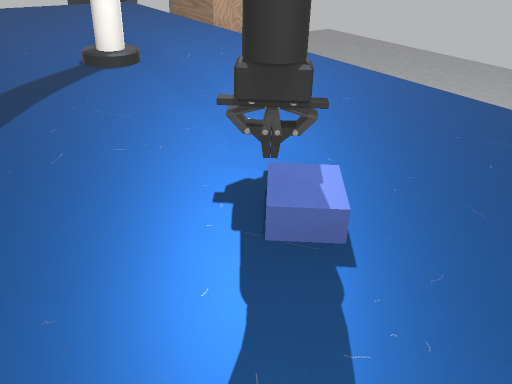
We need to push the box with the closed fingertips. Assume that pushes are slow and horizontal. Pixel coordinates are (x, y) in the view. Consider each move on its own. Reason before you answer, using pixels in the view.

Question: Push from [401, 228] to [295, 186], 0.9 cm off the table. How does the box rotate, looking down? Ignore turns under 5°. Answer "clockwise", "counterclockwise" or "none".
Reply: Center of mass: [304, 200]
Looking along the push, its line passes 2.0 cm right of the center of mass.
Pushing on the right turns it counterclockwise.
Answer: counterclockwise

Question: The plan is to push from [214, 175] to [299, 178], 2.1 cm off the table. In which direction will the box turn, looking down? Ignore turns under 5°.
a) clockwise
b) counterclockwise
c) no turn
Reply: Center of mass: [304, 200]
Looking along the push, its line passes 2.0 cm left of the center of mass.
Pushing on the left turns it clockwise.
Answer: a

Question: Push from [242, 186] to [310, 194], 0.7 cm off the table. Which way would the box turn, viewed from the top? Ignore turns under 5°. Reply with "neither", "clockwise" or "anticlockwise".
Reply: Center of mass: [304, 200]
Looking along the push, its line passes 2.2 cm left of the center of mass.
Pushing on the left turns it clockwise.
Answer: clockwise

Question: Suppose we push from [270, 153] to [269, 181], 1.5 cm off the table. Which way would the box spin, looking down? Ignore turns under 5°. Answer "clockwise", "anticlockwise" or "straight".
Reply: Center of mass: [304, 200]
Looking along the push, its line passes 2.6 cm right of the center of mass.
Pushing on the right turns it counterclockwise.
Answer: anticlockwise

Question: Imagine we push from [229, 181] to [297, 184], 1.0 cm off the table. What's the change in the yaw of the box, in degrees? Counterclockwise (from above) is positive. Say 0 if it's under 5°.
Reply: Center of mass: [304, 200]
Looking along the push, its line passes 3.1 cm left of the center of mass.
Pushing on the left turns it clockwise.
Answer: -35
